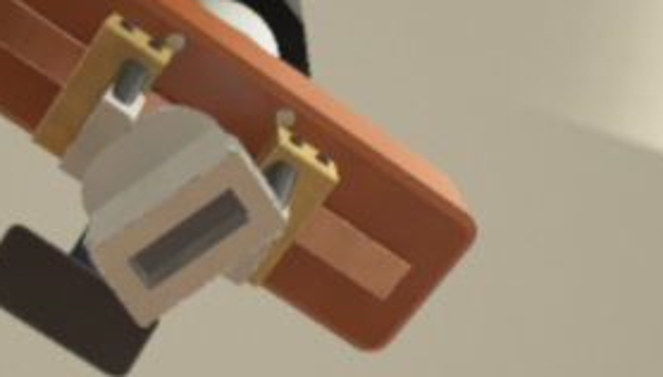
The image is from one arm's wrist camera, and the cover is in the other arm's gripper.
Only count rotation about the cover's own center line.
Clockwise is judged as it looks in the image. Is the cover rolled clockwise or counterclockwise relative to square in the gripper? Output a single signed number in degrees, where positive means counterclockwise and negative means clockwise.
-21
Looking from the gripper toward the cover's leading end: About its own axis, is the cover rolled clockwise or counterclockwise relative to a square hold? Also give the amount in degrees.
counterclockwise, 21°
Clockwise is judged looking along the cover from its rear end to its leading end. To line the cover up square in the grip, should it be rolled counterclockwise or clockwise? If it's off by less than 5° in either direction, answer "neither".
clockwise
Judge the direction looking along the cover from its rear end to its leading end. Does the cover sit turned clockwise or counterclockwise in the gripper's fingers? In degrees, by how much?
counterclockwise, 21°
